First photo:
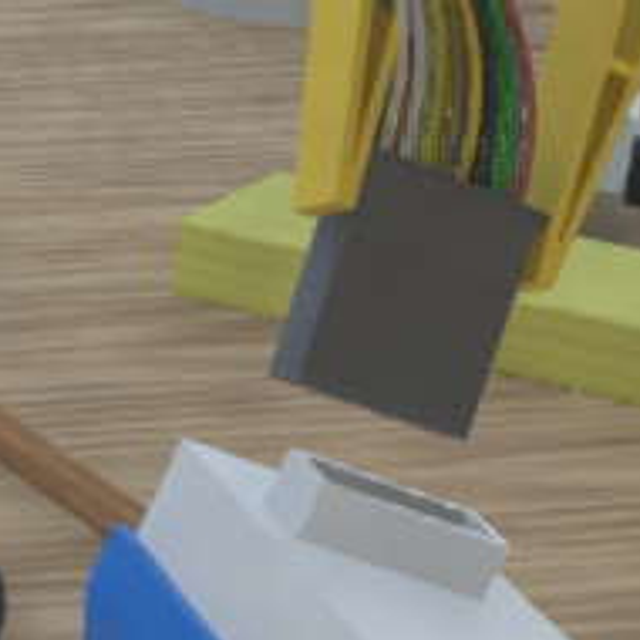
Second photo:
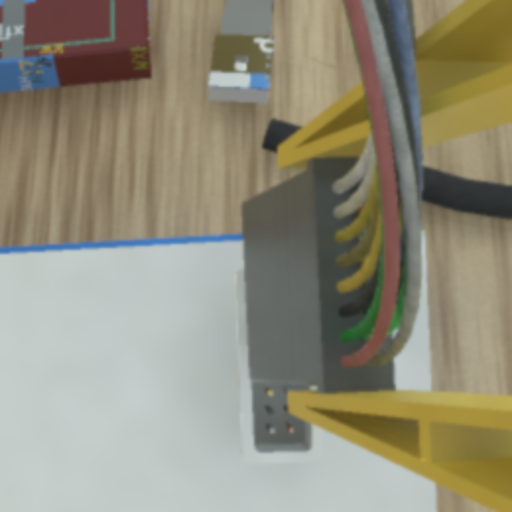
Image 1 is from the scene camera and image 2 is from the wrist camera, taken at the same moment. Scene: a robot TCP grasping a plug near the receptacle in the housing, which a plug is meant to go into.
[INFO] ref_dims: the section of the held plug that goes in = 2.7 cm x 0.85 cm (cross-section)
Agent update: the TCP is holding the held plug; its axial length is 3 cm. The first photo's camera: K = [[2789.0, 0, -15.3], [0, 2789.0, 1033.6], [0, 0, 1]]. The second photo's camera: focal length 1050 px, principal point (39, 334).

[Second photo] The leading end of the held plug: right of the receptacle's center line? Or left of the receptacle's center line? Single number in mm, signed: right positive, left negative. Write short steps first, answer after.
Leading end at (272, 290), receptacle at (279, 365)
Gap along the axis ≈ 9.6 mm
Pushed straight in, it lands at (268, 292)
Its miss has a component of 11.4 px left
Scale that way ≈ 6.48 px/mm
Offset = 11.4 / 6.48 = 1.8 mm
Answer: -1.8
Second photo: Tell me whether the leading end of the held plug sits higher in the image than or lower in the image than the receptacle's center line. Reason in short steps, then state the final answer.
Leading end at (272, 290), receptacle at (279, 365)
Gap along the axis ≈ 9.6 mm
Pushed straight in, it lands at (268, 292)
Its miss has a component of 72.7 px up in the image
Scale that way ≈ 6.33 px/mm
Offset = 72.7 / 6.33 = 11.5 mm
Answer: higher
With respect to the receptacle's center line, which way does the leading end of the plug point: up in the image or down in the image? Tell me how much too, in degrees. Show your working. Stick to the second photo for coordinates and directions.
Leading end at (272, 290)
20 mm back along its center line: (323, 280)
If it were straight, that would be at (282, 284)
The difference has a component of 4.2 px up in the image
At about 7.69 px/mm, that's 4.2 / 7.69 = 0.5 mm
Its tail end leans asin(0.5 / 20) = 1° that way, so its leading end points down in the image
Answer: down, 1°
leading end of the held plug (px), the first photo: (367, 409)
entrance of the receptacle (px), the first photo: (401, 497)
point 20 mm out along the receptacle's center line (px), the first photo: (472, 359)
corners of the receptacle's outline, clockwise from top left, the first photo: (303, 454), (469, 513), (497, 540), (328, 481)
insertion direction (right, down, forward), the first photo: [-0.40, 0.81, 0.42]
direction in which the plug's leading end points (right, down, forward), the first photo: [-0.30, 0.93, 0.21]
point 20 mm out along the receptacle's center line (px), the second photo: (289, 369)
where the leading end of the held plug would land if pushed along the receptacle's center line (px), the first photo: (333, 476)
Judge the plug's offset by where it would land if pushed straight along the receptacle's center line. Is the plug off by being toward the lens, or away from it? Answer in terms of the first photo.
Toward the lens, 7.1 mm.
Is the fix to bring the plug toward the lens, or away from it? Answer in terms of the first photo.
Away from the lens, 7.1 mm.
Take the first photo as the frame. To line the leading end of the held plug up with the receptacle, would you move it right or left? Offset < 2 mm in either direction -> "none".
right
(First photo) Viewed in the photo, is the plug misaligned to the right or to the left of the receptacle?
Left
